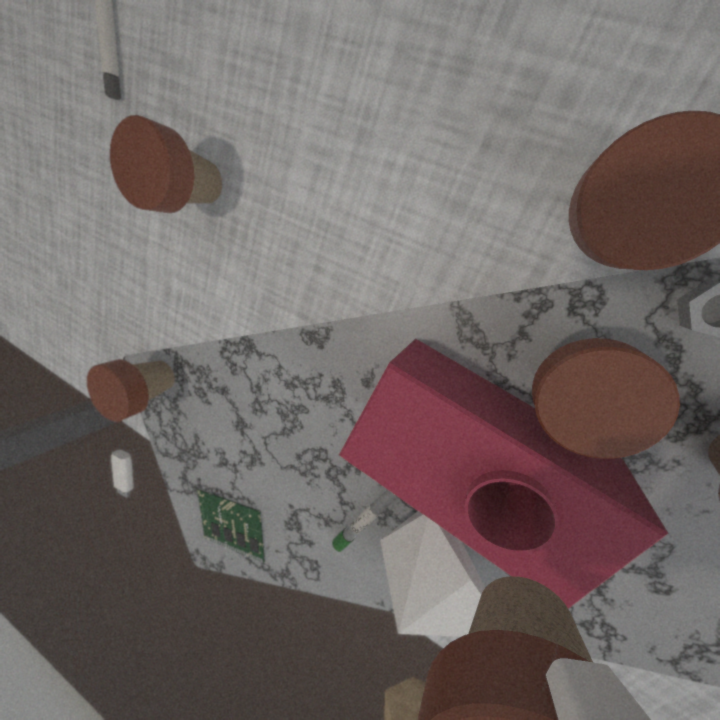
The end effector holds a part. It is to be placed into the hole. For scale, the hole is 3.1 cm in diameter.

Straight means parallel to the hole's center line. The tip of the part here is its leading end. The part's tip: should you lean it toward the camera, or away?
toward
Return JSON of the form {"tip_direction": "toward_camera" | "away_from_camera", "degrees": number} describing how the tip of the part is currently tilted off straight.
{"tip_direction": "away_from_camera", "degrees": 11.1}
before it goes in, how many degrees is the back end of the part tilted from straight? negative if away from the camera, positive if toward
+11.1°
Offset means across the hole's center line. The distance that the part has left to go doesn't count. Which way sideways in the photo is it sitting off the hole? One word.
right
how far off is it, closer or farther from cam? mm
closer, 1 mm
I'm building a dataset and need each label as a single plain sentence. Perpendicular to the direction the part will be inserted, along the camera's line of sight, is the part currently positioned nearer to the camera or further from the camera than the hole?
It is positioned nearer to the camera.
